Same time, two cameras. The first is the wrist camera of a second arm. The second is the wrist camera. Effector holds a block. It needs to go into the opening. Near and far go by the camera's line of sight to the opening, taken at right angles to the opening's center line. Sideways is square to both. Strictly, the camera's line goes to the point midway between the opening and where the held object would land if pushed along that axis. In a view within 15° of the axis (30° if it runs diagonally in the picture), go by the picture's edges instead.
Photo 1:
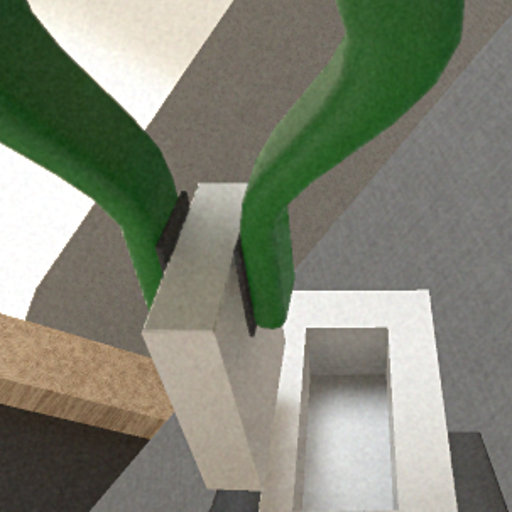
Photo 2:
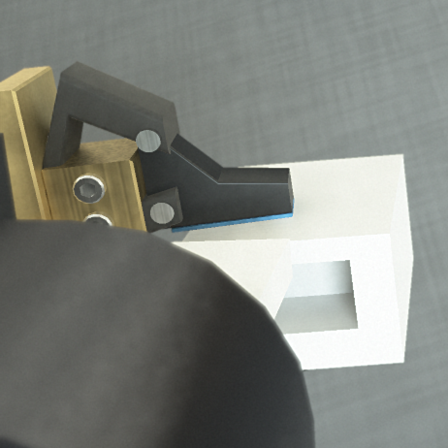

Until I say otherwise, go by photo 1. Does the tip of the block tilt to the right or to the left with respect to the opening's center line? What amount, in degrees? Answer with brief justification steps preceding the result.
Tip at (250, 408)
30 mm back along its center line: (213, 276)
If it were straight, that would be at (223, 276)
The difference has a component of 9.5 px to the left
At about 8.6 px/mm, that's 9.5 / 8.6 = 1.1 mm
Its tail end leans asin(1.1 / 30) = 2° that way, so its tip points to the right
Answer: Right, 2 degrees
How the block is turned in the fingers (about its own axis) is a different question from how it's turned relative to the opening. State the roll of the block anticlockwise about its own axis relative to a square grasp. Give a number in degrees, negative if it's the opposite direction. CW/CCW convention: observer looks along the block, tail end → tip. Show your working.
Across its tip, its midline runs from (225, 408) to (275, 409)
Square in the fingers, that would run from (226, 407) to (275, 410)
So it's rolled about 2° anticlockwise
Answer: 2
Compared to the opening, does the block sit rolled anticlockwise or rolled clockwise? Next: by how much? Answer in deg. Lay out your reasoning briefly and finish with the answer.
Across its tip, its midline runs from (225, 408) to (275, 409)
Matched to the opening, that would run from (225, 409) to (275, 407)
So it's rolled about 3° clockwise
Answer: Clockwise, 3 degrees
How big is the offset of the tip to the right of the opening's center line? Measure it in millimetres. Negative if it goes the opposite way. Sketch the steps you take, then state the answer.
Tip at (250, 408), opening at (346, 407)
Gap along the axis ≈ 9.4 mm
Pushed straight in, it lands at (257, 439)
Its miss has a component of 92.5 px to the left
Scale that way ≈ 6.29 px/mm
Offset = 92.5 / 6.29 = 14.7 mm
Answer: -14.7
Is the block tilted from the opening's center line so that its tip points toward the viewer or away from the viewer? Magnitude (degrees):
0 degrees
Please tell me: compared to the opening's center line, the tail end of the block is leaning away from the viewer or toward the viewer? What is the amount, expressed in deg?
0 degrees
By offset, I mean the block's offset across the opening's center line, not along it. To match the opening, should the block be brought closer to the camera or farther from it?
Farther
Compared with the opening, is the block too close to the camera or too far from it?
Too close
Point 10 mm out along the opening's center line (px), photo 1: (345, 373)
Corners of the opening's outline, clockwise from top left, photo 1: (305, 327), (388, 327), (398, 510), (292, 510)
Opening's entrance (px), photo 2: (279, 300)
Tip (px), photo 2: (231, 259)
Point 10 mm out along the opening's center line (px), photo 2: (269, 326)
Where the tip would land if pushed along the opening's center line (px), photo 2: (243, 237)
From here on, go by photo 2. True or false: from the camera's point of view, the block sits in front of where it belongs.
True
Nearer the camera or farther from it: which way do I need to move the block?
Farther from it.
